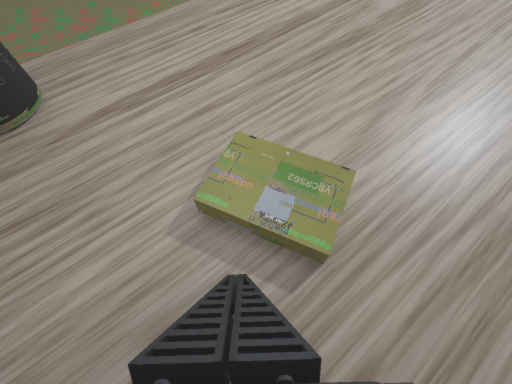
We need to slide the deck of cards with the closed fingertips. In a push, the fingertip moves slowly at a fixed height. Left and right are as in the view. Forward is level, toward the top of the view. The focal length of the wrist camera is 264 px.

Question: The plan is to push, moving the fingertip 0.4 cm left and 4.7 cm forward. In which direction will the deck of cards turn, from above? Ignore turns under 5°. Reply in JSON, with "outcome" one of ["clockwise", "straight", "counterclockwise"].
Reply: {"outcome": "clockwise"}
